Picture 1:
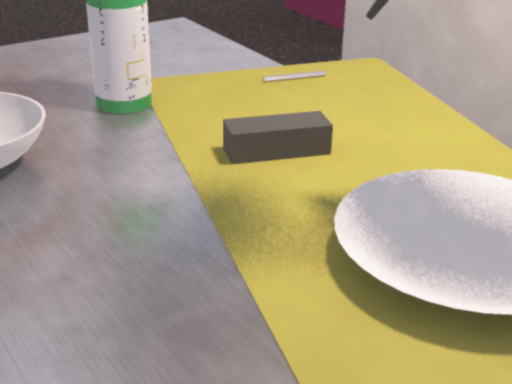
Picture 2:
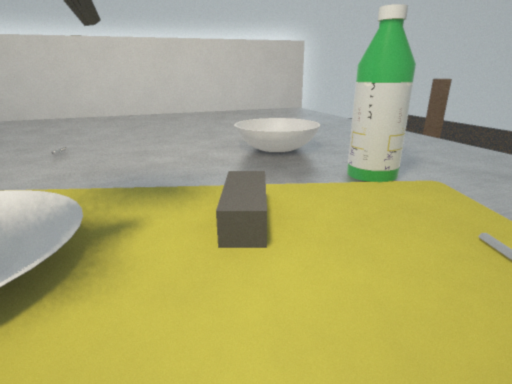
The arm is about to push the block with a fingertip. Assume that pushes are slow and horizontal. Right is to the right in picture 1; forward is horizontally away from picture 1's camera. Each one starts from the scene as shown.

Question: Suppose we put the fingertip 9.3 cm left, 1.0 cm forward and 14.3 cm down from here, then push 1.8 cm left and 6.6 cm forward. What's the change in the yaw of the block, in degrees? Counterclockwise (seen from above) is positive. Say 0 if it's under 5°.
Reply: -32

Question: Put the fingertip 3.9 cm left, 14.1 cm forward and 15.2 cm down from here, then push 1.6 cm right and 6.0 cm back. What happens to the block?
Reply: It slides, and turns clockwise by about 25° (seen from above).

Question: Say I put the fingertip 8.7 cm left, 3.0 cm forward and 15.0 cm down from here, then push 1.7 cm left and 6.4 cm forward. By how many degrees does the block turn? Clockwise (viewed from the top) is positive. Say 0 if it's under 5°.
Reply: 48

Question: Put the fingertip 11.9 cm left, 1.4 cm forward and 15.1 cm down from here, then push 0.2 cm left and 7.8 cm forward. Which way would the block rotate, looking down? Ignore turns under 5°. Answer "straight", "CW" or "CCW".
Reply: CW

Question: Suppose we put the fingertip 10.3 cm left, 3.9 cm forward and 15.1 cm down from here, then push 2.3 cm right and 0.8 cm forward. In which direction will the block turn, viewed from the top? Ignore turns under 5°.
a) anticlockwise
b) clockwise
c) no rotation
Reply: c

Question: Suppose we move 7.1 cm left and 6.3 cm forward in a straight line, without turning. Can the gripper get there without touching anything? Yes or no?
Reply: Yes
